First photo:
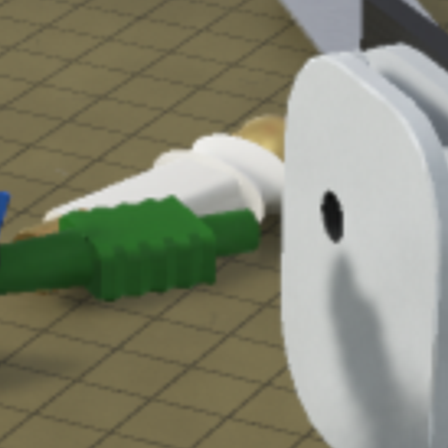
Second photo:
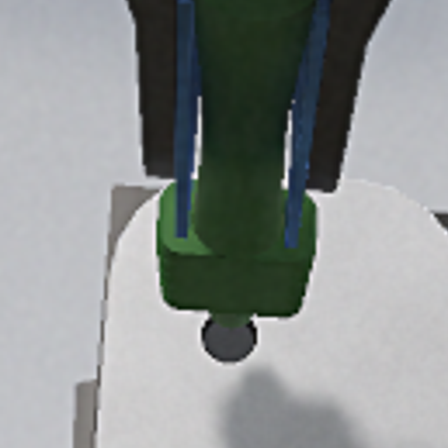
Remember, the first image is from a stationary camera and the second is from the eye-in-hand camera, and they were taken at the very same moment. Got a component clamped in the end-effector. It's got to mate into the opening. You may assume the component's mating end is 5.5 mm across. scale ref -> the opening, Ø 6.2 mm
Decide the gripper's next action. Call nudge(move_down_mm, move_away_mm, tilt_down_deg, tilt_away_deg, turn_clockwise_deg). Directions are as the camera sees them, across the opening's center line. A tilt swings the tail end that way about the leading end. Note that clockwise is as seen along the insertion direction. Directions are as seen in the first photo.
nudge(0.0, 0.0, 0, 0, 0)

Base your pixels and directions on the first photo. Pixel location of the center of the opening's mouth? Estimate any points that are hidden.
(332, 216)

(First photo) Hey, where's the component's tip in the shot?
(251, 229)

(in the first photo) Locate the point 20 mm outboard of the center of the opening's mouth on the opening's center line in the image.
(185, 240)

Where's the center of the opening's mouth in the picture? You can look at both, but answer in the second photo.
(229, 335)

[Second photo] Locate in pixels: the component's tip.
(231, 304)

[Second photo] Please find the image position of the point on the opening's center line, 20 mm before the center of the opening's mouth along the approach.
(233, 275)

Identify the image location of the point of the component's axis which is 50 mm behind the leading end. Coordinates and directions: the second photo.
(249, 58)

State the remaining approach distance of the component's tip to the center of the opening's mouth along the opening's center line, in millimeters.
11.1 mm

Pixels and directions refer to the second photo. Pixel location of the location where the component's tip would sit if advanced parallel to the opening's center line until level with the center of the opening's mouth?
(229, 335)

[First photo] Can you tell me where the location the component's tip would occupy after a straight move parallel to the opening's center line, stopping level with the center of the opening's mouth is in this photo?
(332, 216)
